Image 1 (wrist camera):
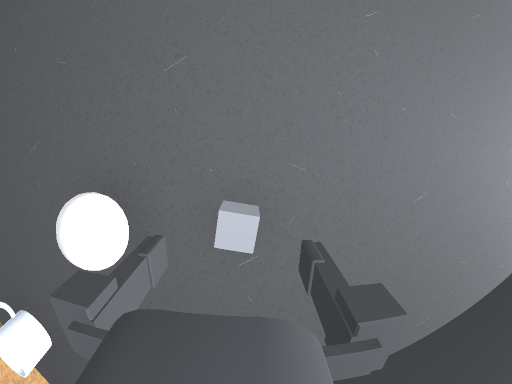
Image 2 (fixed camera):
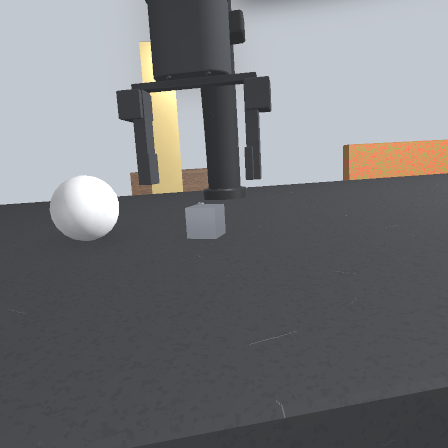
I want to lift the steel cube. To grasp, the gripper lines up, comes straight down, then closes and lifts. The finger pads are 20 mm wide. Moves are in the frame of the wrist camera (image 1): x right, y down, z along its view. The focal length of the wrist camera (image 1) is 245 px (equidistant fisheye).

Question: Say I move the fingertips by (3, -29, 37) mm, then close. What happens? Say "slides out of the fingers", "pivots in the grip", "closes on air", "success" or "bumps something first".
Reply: success
